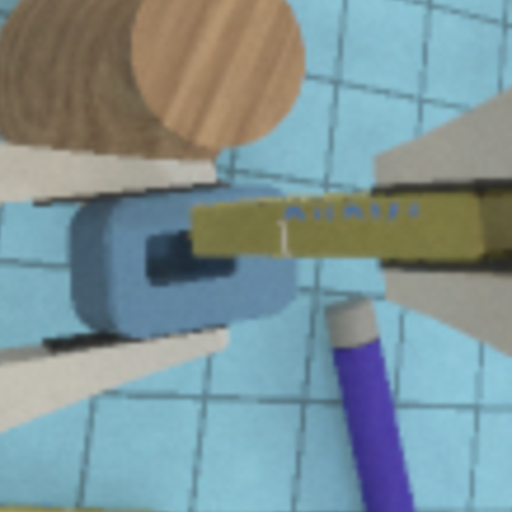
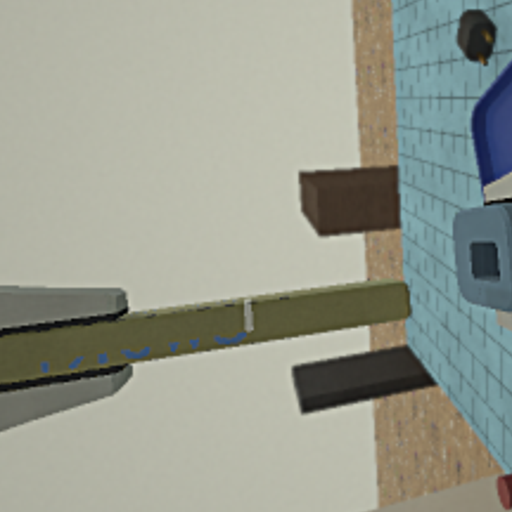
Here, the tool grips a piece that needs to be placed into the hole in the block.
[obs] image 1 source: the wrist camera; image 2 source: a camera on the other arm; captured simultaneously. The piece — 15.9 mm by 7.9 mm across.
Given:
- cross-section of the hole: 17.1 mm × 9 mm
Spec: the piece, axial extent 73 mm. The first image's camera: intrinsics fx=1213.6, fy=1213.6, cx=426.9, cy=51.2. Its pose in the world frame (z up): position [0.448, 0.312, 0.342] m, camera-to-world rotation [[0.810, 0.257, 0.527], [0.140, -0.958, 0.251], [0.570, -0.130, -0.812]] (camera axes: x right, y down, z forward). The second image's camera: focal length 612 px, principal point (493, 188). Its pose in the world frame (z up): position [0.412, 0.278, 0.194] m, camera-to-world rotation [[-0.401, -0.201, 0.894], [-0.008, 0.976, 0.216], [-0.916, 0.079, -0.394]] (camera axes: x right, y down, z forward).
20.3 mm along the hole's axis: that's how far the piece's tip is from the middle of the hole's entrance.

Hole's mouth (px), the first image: (191, 255)
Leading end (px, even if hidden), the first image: (233, 225)
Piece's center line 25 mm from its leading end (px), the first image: (312, 223)
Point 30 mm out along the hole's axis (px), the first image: (271, 258)
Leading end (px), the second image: (402, 297)
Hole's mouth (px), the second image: (484, 261)
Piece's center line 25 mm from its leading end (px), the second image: (280, 314)
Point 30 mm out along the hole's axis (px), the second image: (353, 278)
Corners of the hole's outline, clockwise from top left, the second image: (469, 242), (496, 241), (500, 282), (472, 279)
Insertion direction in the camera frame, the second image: [0.92, -0.07, 0.39]
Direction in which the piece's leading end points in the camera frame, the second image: [0.92, -0.08, 0.38]
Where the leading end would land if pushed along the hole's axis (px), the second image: (488, 284)
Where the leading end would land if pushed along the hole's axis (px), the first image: (182, 226)
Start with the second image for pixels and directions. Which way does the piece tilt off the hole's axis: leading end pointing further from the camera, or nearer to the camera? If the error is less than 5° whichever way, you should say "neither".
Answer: neither
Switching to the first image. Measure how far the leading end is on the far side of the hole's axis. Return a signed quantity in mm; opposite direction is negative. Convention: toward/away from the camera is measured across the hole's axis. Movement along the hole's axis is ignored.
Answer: -2.0
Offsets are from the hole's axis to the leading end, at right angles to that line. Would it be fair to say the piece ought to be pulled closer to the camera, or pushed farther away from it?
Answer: pushed
